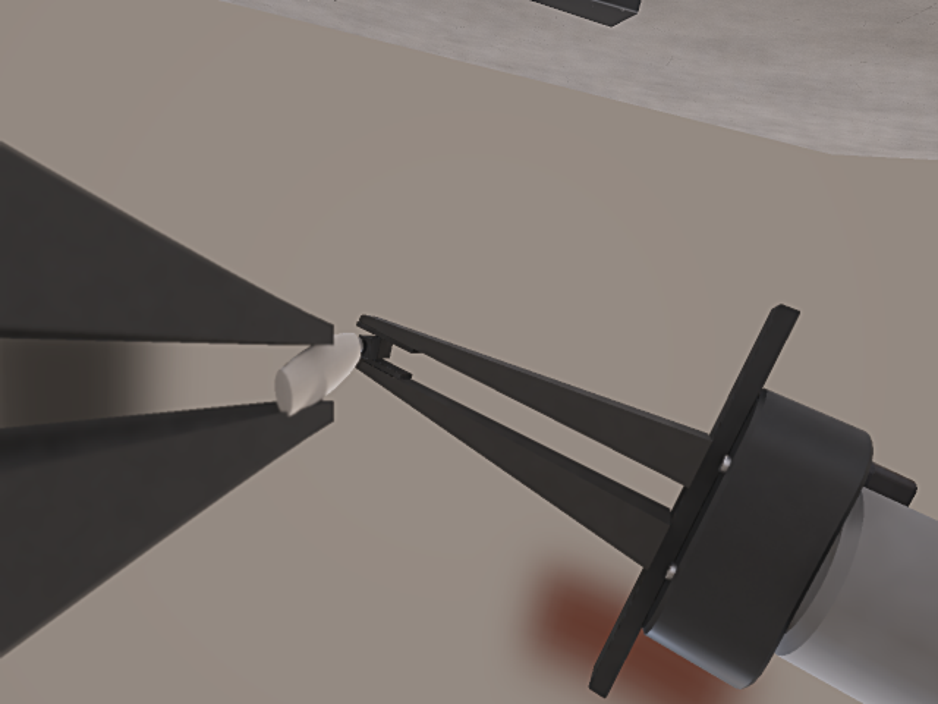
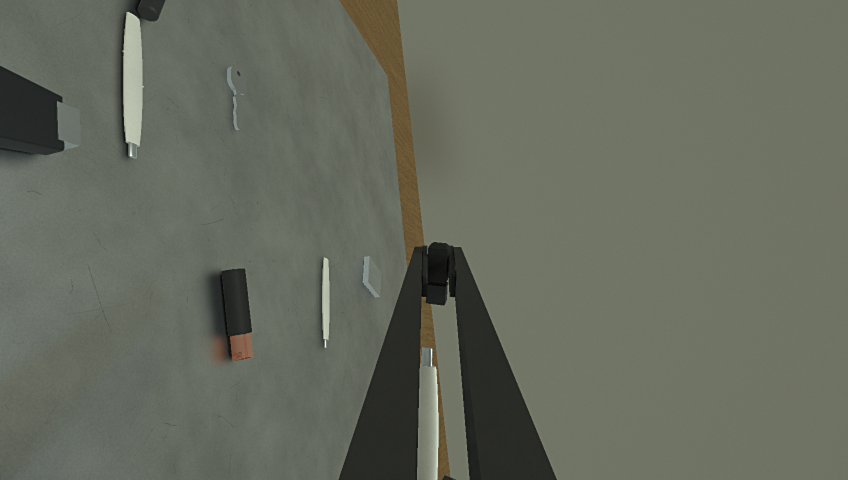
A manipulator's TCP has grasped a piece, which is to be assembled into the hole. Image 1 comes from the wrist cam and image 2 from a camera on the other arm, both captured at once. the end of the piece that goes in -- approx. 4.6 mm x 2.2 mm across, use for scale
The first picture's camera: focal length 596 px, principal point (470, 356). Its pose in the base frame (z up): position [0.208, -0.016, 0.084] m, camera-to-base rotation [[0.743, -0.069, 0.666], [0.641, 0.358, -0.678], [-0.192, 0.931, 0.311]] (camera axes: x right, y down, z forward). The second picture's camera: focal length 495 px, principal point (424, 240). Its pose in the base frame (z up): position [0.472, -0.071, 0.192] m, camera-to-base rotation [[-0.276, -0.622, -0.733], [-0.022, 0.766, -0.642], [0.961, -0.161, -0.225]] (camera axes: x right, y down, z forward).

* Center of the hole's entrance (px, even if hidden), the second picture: (436, 302)
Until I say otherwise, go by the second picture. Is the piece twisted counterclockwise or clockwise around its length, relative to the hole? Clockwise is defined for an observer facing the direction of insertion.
Counterclockwise
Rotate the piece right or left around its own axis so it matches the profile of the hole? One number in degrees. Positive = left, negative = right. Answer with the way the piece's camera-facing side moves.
-18.2
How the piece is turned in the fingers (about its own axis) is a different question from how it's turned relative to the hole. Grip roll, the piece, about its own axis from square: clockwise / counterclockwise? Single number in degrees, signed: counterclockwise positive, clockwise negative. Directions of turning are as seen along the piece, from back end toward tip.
+6.6
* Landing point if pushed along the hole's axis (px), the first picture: (378, 344)
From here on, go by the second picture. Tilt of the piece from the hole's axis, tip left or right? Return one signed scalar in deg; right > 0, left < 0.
-1.2
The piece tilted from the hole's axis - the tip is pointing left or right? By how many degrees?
Left, 1.2°
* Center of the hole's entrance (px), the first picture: (363, 347)
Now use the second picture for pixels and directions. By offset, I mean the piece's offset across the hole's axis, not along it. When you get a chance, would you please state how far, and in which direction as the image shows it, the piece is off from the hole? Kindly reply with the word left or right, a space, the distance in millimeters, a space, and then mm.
left 2.7 mm
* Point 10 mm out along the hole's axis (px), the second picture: (435, 325)
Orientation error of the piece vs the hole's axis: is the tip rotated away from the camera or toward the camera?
Away
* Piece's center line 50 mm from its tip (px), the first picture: (322, 368)
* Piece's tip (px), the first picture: (359, 344)
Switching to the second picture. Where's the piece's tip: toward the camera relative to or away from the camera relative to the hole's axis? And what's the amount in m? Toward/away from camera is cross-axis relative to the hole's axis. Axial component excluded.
Toward, 0.0046 m
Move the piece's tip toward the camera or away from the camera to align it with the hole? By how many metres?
Away, 0.0046 m
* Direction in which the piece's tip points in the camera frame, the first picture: [-0.02, -0.12, 0.99]
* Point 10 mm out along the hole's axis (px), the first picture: (352, 347)
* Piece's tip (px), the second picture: (427, 347)
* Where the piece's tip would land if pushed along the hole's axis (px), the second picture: (429, 306)
